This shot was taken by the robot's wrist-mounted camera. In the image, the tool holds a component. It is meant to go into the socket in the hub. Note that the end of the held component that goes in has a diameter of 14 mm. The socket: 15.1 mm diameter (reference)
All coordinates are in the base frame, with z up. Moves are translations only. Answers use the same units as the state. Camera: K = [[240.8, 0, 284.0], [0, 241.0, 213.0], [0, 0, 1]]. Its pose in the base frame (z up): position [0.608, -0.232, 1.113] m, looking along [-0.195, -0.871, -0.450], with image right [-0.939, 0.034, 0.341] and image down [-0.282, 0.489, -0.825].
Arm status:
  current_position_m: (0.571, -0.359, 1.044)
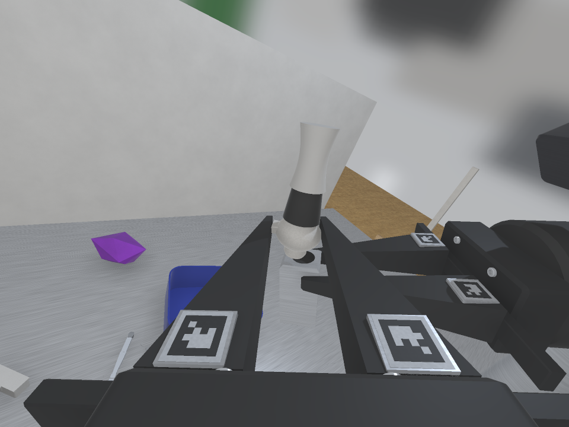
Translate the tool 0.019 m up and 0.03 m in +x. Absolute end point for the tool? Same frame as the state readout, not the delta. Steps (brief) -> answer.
Now at (0.571, -0.359, 1.044)
Move by (0.030, 0.000, 0.019)
x: 0.571 + 0.030 = 0.601
y: -0.359 + 0.000 = -0.359
z: 1.044 + 0.019 = 1.063
So: (0.601, -0.359, 1.063)
